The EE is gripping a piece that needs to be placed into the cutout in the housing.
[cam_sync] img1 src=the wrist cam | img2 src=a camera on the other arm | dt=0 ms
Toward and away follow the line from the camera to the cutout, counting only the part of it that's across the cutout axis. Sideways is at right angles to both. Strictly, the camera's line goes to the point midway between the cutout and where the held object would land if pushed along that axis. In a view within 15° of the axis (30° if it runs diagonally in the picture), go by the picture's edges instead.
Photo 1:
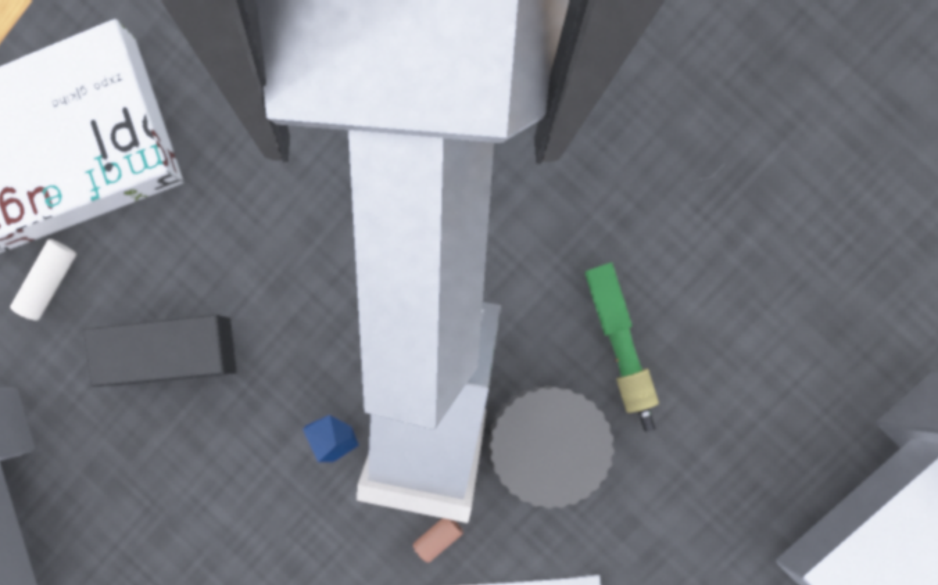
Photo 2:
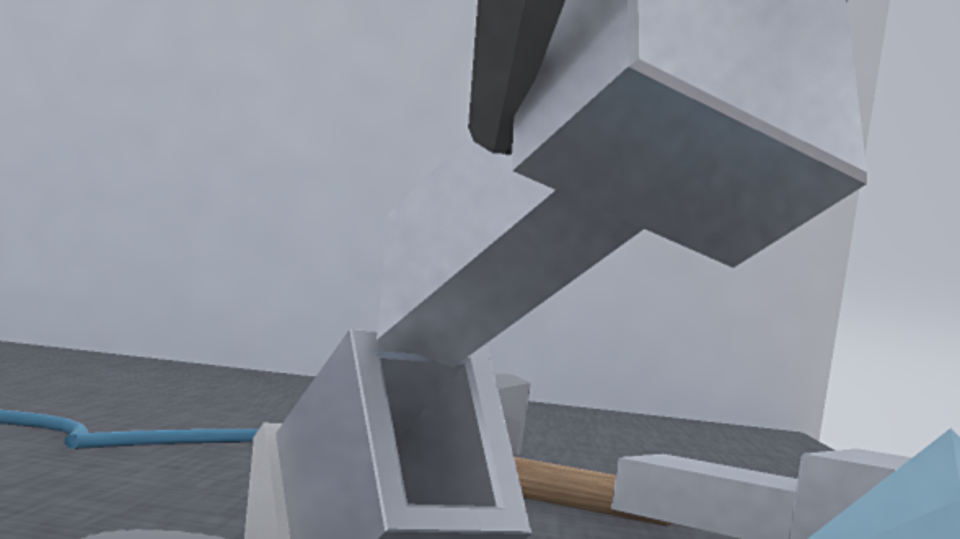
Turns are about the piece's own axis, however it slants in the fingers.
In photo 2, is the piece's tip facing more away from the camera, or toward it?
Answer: away
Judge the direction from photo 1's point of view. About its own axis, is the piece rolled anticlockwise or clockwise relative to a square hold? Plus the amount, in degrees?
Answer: 23.5 degrees clockwise
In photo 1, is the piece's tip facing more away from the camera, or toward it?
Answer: away
